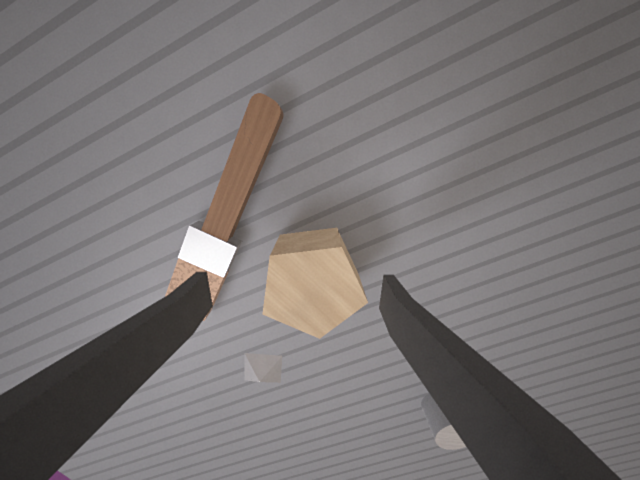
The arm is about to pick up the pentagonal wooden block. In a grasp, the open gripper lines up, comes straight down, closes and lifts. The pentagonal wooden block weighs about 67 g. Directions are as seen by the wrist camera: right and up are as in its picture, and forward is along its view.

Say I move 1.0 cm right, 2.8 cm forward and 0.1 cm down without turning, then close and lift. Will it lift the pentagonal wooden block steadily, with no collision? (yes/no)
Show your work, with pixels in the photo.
Open fingertips: (243, 282) and (384, 284)
Their height above the table: 2.2 cm
Way in: clear.
The fingers overlap it by 1.5 cm from their tips.
Width at the pads: 6.5 cm
Once gripped, the pads press on it about 5° from head-on.
Weight: about 67 g
Center of mass: (313, 278), 0.3 cm horizontally from the middle of where it's gripped
The pads can hold that.
Answer: yes

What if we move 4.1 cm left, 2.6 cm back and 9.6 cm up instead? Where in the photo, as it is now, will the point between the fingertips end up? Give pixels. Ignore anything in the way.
(197, 90)

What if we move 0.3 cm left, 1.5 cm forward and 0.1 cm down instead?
(294, 286)
